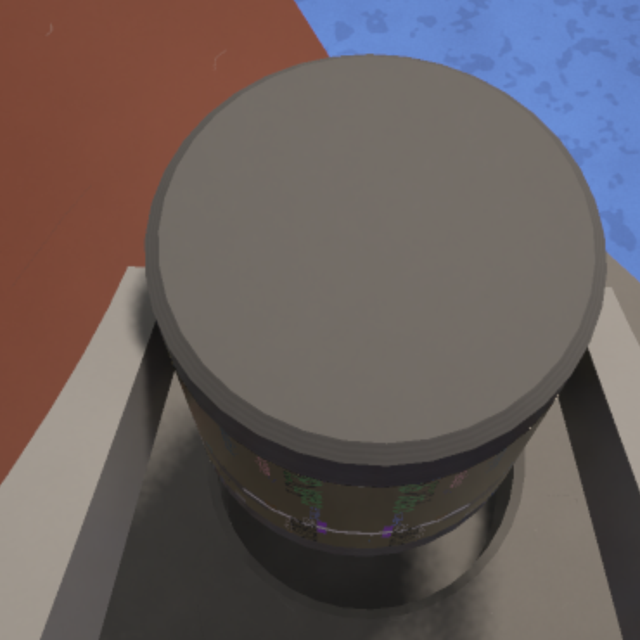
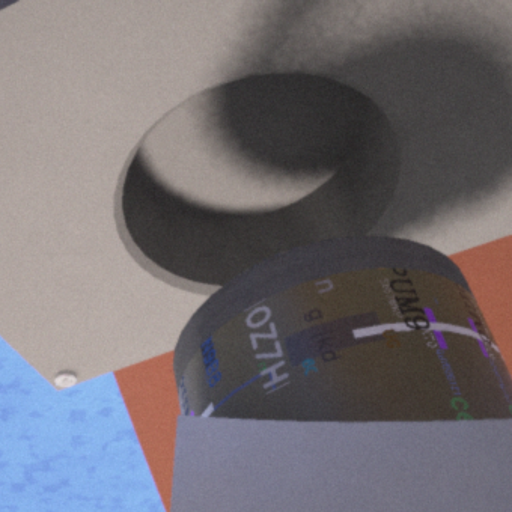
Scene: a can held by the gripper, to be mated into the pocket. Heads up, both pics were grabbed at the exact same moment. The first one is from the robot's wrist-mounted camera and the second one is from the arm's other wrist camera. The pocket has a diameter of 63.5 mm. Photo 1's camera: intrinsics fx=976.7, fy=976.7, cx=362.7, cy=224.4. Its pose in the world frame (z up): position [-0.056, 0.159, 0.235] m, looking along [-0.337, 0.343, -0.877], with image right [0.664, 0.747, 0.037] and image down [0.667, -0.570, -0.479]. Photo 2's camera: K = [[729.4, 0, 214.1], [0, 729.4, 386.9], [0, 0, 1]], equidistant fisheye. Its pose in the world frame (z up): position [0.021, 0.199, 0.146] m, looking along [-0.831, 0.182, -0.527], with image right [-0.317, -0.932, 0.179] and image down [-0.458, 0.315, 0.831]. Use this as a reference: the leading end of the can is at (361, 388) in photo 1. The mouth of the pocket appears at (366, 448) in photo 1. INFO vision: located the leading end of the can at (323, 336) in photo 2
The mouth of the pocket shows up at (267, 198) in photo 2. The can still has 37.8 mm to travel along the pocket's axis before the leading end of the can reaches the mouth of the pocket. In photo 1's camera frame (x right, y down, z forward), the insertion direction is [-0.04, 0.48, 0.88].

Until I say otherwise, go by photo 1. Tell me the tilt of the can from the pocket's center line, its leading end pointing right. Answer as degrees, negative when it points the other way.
0
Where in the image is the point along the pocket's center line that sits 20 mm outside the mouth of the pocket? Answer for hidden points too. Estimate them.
(370, 419)
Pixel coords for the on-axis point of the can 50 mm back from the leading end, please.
(374, 263)
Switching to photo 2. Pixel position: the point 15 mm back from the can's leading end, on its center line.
(344, 402)
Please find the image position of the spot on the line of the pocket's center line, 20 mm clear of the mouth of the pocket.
(289, 265)
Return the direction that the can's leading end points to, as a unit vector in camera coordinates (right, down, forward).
[-0.18, -0.83, 0.53]
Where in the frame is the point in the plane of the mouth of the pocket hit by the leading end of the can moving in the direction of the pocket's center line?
(277, 200)
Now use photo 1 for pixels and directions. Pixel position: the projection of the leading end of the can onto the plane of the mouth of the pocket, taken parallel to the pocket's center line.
(355, 447)
